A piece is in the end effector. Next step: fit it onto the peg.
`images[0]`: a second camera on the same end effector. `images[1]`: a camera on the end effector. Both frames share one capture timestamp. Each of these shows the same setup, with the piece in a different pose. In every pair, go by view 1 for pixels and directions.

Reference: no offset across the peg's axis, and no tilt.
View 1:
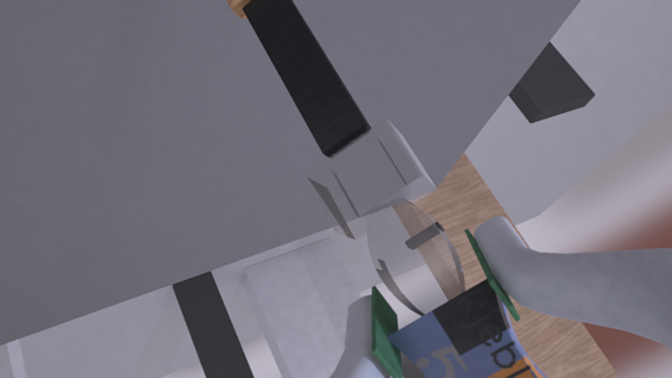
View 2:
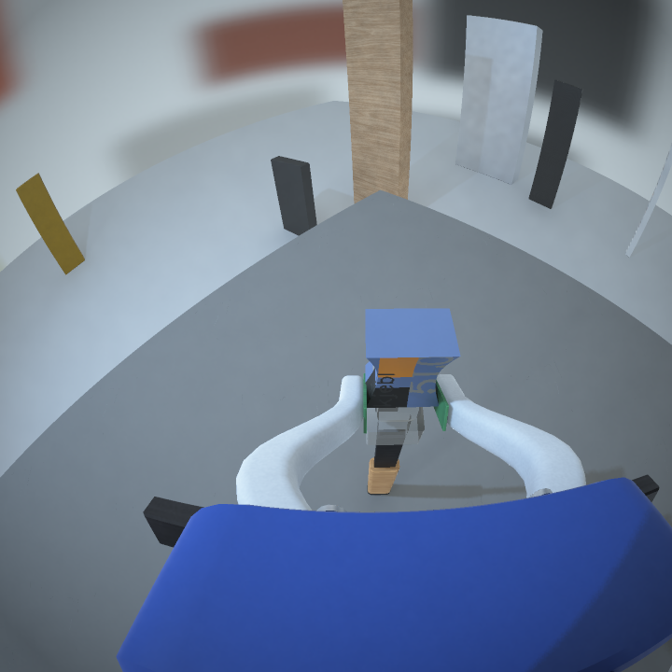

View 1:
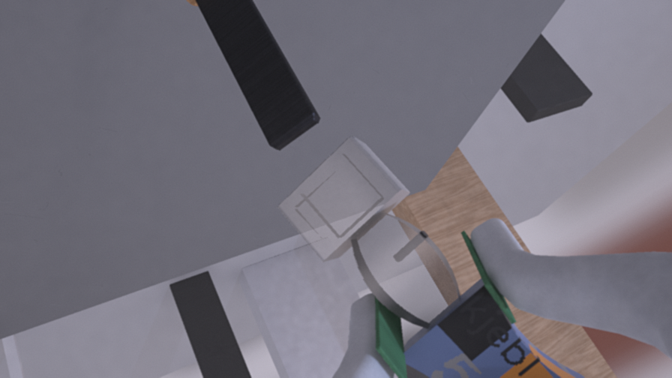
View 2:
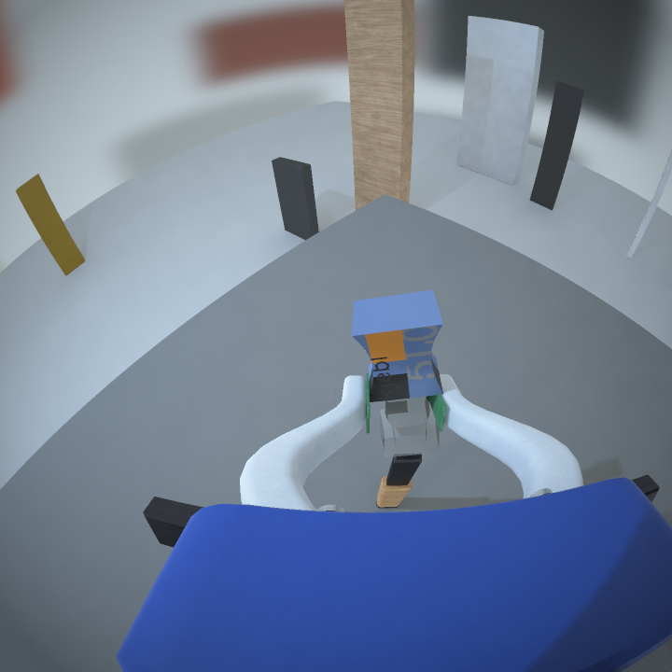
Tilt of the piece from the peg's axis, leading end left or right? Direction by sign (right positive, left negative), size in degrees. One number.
-12
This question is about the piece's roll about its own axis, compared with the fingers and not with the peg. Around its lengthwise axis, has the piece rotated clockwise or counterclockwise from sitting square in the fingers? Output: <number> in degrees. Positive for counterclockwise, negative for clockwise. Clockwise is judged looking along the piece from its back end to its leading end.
-1
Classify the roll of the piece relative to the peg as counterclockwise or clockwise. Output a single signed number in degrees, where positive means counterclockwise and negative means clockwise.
0
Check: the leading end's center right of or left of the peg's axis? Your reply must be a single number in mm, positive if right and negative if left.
0.9
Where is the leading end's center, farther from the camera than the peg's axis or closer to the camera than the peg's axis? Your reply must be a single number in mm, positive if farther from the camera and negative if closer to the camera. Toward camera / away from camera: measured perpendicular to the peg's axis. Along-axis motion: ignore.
4.3
